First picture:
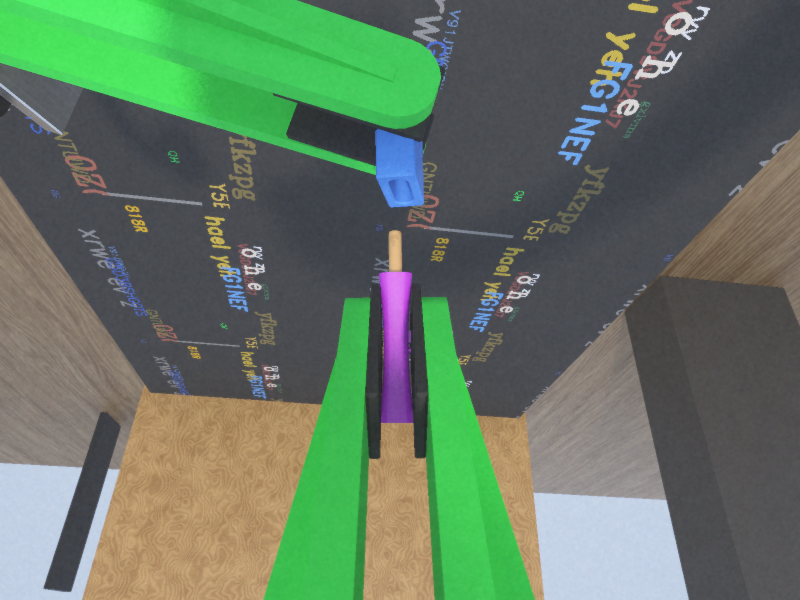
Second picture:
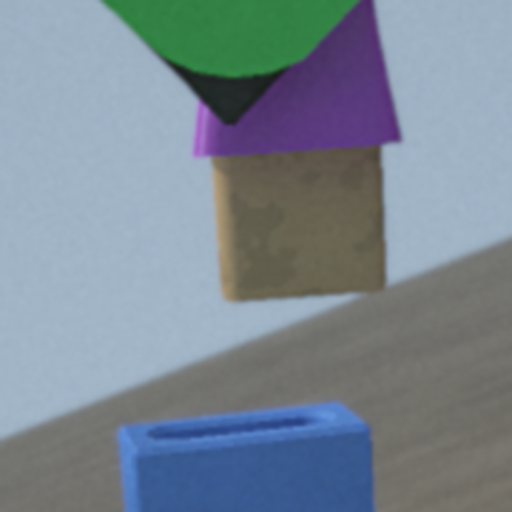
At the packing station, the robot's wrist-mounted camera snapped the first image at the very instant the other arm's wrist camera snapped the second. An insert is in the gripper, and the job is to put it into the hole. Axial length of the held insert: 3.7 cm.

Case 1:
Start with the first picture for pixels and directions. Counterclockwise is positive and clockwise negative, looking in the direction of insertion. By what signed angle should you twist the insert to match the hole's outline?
+9°
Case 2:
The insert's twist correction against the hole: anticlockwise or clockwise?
The twist correction is anticlockwise.
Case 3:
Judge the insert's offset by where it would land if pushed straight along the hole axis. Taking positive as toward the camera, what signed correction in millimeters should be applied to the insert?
+4.4 mm
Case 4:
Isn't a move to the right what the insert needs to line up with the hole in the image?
Yes
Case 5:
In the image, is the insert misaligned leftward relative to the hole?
Yes
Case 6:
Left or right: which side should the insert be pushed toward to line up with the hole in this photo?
right
